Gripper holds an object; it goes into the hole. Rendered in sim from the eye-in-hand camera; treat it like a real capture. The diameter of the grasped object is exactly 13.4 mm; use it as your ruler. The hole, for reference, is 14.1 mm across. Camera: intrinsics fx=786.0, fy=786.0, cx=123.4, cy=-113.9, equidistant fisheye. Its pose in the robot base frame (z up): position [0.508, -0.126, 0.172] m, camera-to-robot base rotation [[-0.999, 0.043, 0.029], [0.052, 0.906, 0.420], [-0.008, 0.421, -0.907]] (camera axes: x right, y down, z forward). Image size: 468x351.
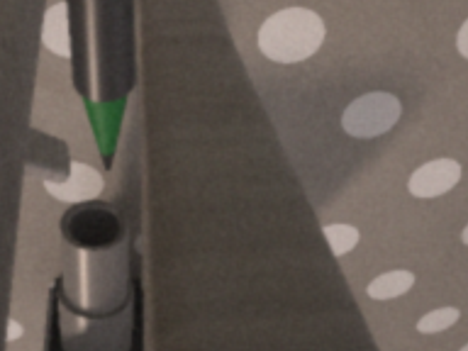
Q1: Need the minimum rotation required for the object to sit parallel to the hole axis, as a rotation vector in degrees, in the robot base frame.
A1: [7, 0, -1]

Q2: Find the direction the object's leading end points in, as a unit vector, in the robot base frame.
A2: [0.04, 0.99, -0.12]

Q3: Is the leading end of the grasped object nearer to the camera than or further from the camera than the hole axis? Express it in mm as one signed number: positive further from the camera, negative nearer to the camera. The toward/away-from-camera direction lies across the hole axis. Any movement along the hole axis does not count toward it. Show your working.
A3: Leading end at (108, 168), hole at (94, 224)
Gap along the axis ≈ 31.6 mm
Pushed straight in, it lands at (108, 249)
Its miss has a component of 25.6 px nearer to the camera
Scale that way ≈ 2.78 px/mm
Offset = 25.6 / 2.78 = 9.2 mm
=> -9.2

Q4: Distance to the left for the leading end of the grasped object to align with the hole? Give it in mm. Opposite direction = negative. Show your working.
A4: Leading end at (108, 168), hole at (94, 224)
Gap along the axis ≈ 31.6 mm
Pushed straight in, it lands at (108, 249)
Its miss has a component of 13.7 px to the right
Scale that way ≈ 3.73 px/mm
Offset = 13.7 / 3.73 = 3.7 mm
=> +3.7

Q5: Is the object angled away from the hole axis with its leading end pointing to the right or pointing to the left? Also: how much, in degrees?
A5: right, 2 degrees

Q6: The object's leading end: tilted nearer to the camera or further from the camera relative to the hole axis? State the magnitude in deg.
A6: further, 7 degrees

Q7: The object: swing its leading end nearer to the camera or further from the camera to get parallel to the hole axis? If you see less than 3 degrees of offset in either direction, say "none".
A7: nearer

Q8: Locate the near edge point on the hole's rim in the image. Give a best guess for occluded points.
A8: (94, 243)

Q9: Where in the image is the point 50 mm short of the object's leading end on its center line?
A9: (101, 13)

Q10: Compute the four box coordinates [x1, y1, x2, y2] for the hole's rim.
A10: [68, 205, 119, 243]

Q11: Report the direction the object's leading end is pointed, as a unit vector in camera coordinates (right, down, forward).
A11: [0.01, 0.85, 0.53]

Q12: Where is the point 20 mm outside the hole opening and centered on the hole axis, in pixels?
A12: (93, 174)
